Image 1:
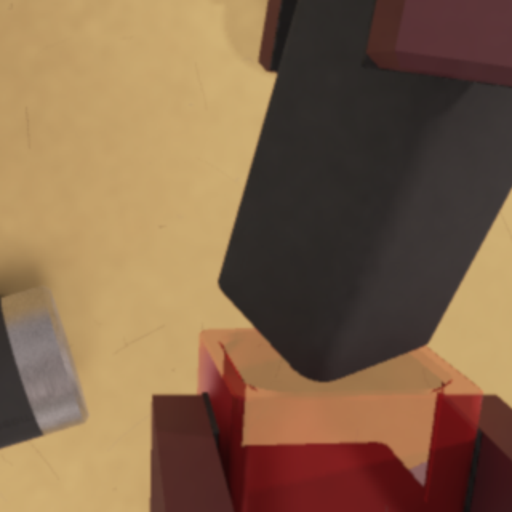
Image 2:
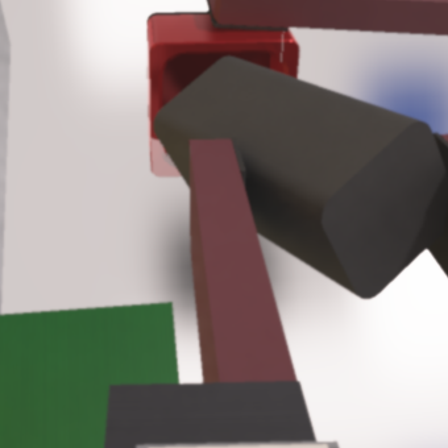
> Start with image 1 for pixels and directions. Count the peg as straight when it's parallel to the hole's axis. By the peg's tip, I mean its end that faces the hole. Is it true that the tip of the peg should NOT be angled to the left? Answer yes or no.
yes
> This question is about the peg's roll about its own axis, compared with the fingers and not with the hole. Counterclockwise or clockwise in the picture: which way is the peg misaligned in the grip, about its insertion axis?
counterclockwise
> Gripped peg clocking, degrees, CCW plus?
+30°
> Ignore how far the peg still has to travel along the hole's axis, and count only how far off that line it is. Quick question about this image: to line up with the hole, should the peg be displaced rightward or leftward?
It should be displaced rightward.
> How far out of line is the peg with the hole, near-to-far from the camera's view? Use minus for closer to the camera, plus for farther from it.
+2.4 mm
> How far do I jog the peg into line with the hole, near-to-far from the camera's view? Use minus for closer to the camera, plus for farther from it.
-2.4 mm
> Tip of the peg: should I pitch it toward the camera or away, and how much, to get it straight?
Toward, 25°
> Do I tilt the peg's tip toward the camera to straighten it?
Yes.
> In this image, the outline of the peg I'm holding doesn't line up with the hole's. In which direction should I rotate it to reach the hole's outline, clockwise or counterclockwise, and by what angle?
Clockwise, 29°.
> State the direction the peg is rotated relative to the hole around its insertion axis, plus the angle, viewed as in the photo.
counterclockwise, 29°
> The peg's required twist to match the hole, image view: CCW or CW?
CW
